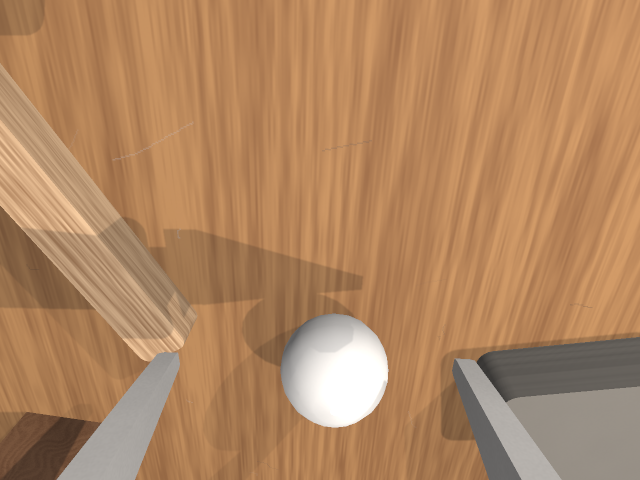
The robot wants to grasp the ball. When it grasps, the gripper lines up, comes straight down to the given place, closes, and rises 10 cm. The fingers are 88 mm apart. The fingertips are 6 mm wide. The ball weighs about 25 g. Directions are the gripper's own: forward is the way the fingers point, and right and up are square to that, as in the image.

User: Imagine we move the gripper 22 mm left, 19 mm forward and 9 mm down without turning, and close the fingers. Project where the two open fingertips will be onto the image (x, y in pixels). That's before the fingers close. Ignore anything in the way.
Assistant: [139, 341] and [374, 346]

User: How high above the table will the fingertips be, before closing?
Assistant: 27 mm

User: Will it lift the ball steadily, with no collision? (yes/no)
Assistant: no

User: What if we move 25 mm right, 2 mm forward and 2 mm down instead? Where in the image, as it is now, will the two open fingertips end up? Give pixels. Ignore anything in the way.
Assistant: [258, 360] and [527, 366]
